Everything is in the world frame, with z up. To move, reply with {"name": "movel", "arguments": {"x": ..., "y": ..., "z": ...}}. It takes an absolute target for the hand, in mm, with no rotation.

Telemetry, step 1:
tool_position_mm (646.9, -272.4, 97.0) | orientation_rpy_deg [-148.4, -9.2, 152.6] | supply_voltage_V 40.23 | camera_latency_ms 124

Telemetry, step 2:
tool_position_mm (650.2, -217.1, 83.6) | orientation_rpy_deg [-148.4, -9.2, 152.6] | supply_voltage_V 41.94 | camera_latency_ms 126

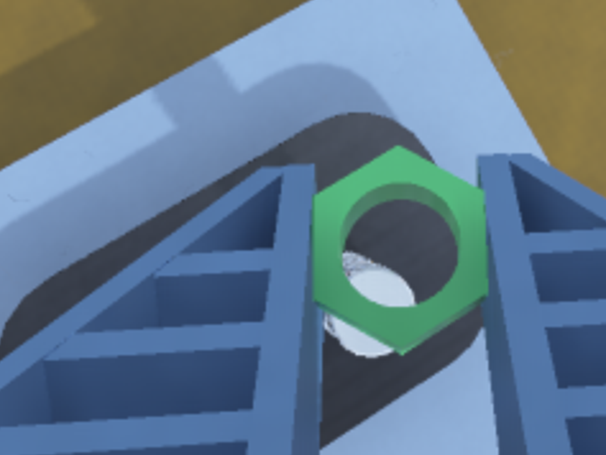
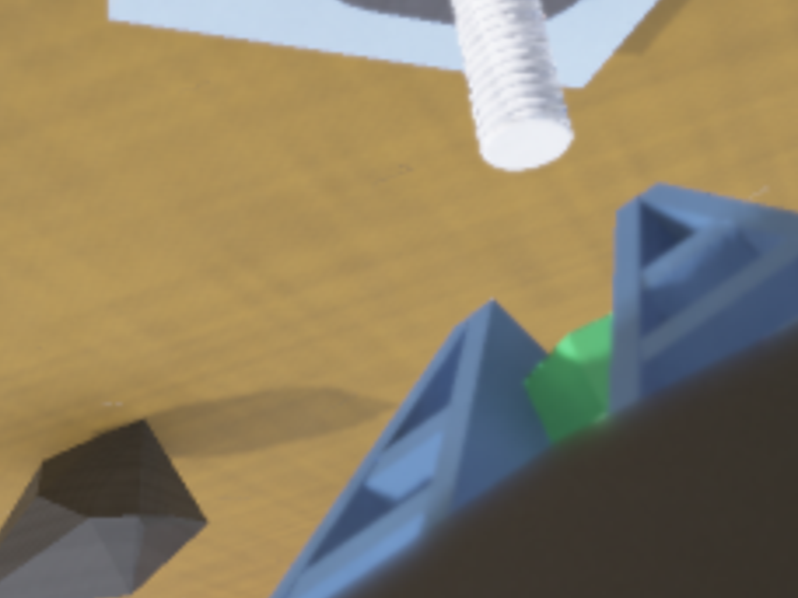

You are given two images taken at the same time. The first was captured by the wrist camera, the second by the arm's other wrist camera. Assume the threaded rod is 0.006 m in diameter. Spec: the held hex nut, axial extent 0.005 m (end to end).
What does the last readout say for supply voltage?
41.94 V
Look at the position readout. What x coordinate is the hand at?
650.2
